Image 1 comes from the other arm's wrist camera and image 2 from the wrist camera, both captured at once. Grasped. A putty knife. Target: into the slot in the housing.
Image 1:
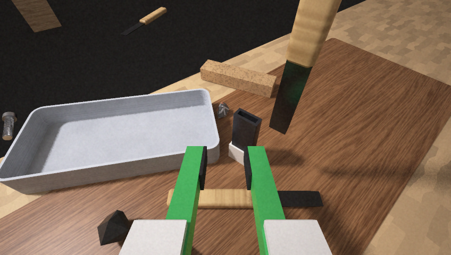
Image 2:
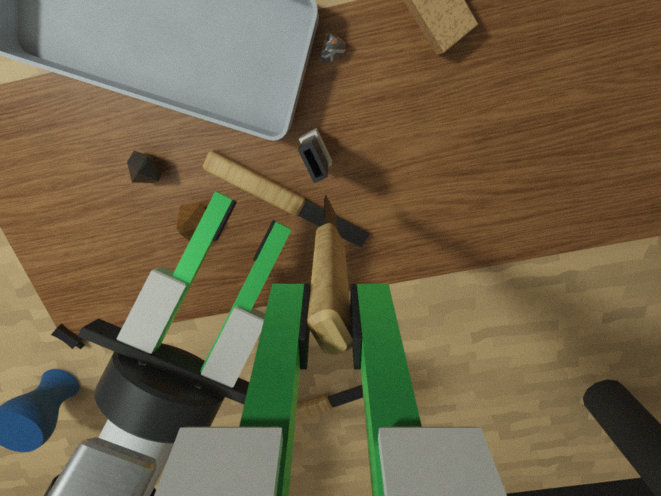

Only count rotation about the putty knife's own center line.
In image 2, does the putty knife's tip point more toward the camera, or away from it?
Away

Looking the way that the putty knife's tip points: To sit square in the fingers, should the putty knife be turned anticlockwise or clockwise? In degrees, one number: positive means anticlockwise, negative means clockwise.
-26

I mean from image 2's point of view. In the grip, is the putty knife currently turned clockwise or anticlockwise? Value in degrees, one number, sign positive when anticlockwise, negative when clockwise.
26
